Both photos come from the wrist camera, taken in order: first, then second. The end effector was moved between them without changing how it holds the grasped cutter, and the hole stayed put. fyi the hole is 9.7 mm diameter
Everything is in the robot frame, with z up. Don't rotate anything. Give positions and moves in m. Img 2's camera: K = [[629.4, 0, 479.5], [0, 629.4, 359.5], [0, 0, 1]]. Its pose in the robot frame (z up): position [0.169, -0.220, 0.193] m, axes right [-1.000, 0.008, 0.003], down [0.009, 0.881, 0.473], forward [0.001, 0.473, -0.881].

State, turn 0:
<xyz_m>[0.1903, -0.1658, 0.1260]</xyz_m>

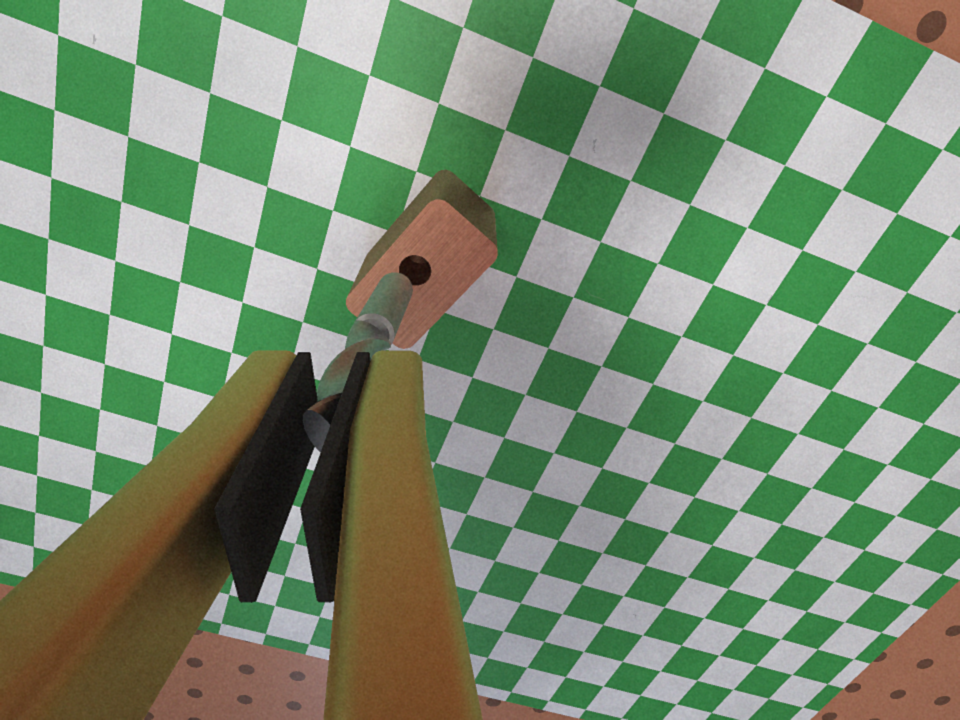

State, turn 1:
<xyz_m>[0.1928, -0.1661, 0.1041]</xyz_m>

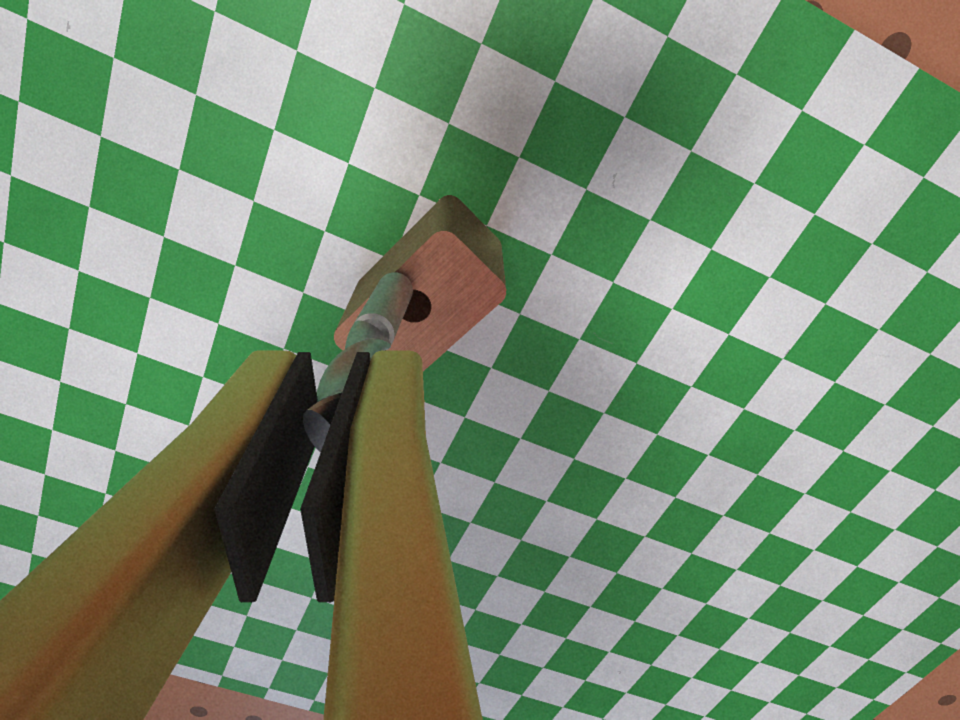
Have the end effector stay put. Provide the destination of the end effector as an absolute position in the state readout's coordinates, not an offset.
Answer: [0.1928, -0.1661, 0.1041]
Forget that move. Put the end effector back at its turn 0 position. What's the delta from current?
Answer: [-0.0025, 0.0003, 0.0219]
